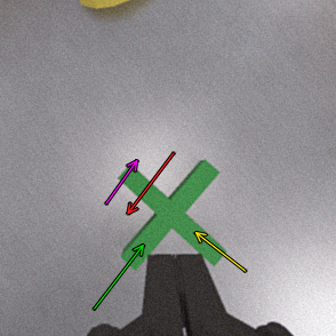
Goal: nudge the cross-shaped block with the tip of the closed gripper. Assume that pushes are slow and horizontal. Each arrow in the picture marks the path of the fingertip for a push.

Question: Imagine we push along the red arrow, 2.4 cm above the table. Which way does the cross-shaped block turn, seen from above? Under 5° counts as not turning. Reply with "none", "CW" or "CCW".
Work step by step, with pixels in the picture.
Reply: The push goes from (173, 153) to (128, 213).
In the picture, it goes mostly down.
The center of mass is at (170, 212).
The push's line passes left of the center of mass.
Pushing down, left of the center of mass, turns it counterclockwise.
Answer: CCW
